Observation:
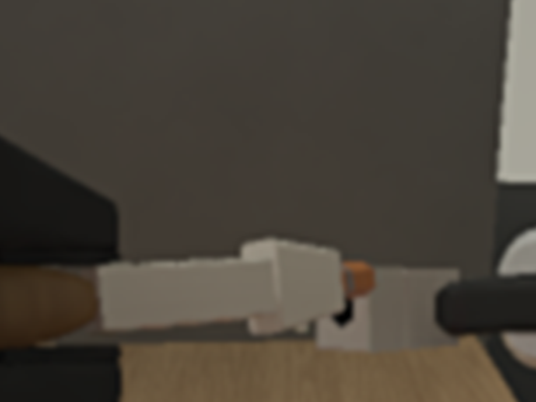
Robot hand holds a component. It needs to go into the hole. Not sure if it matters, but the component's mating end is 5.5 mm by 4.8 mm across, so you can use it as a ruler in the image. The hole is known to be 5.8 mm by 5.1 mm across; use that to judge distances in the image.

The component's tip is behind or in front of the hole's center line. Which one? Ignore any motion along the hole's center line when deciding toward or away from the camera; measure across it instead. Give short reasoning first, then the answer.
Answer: Tip at [365, 279], hole at [341, 309]
Gap along the axis ≈ 2.1 mm
Pushed straight in, it lands at [374, 279]
Its miss has a component of 33.1 px toward the viewer
Scale that way ≈ 4.4 px/mm
Offset = 33.1 / 4.4 = 7.5 mm
Answer: In front
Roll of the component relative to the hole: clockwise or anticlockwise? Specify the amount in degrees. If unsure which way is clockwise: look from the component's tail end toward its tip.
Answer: Hard to tell from this view: somewhere between 12 degrees clockwise and 24 degrees anticlockwise. I'd look again from closer, or from another side.
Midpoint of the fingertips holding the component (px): [111, 305]
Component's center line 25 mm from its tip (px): [233, 289]
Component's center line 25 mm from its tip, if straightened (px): [238, 277]
